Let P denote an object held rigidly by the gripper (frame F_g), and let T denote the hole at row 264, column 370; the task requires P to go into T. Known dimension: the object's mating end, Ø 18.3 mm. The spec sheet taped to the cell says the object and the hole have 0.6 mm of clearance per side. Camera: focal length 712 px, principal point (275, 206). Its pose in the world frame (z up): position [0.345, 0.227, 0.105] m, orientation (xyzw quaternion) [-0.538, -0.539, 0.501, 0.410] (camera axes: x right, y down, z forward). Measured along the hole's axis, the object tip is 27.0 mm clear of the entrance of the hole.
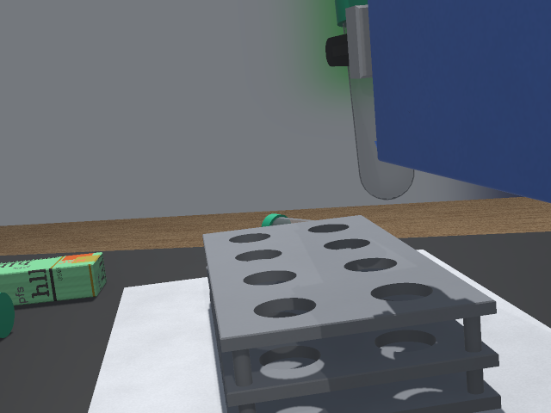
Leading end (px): (389, 199)
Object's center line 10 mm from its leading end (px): (386, 169)
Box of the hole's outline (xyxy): [343, 257, 397, 271]
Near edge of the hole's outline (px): (370, 271)
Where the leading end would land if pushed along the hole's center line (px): (395, 277)
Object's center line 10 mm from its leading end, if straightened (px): (387, 169)
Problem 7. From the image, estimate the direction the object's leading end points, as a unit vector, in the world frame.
[0.09, 0.03, -1.00]
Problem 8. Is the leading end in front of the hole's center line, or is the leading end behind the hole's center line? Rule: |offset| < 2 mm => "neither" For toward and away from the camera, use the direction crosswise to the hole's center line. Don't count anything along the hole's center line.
In front
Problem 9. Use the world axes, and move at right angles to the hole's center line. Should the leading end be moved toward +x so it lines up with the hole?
No
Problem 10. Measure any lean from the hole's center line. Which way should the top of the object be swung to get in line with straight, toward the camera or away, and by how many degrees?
Toward the camera, 5°
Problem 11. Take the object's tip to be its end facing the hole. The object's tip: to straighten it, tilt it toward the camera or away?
Away, by 5°.
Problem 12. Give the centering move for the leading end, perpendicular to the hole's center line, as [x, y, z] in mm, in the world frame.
[-20.0, -7.5, 0.0]
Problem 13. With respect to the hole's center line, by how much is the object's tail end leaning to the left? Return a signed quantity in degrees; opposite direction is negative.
2
